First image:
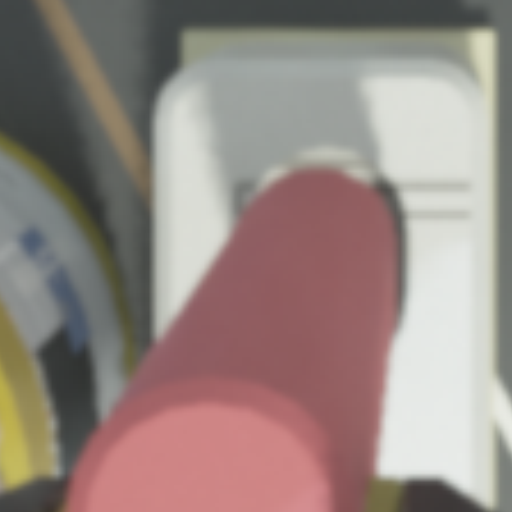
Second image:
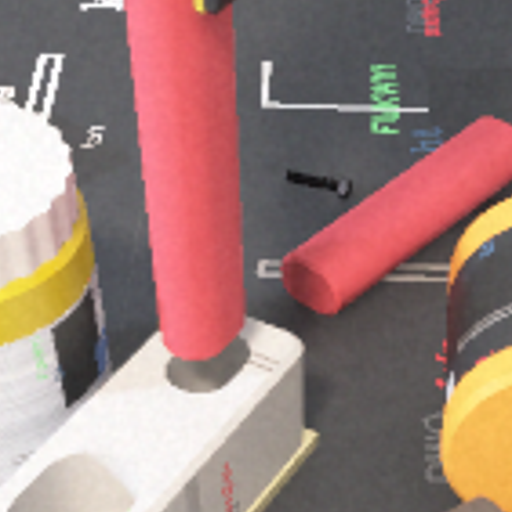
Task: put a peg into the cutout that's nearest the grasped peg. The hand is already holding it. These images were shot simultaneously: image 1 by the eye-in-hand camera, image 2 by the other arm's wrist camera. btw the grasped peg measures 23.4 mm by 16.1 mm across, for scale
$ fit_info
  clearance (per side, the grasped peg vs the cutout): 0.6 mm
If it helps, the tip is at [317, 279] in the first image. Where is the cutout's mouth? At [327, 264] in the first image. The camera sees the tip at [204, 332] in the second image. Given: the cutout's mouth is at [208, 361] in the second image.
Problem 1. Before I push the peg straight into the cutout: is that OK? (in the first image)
Yes. It's lined up and straight, so guide it straight in.
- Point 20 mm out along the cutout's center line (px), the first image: [315, 298]
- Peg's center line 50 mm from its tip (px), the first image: [280, 388]
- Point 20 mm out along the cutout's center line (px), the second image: [203, 294]
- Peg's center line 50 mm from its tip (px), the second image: [189, 142]
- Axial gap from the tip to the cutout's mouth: 8.7 mm
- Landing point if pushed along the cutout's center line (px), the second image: [206, 361]
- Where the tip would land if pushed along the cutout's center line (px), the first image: [322, 265]
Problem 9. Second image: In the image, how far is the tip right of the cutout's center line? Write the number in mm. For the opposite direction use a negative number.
-0.4
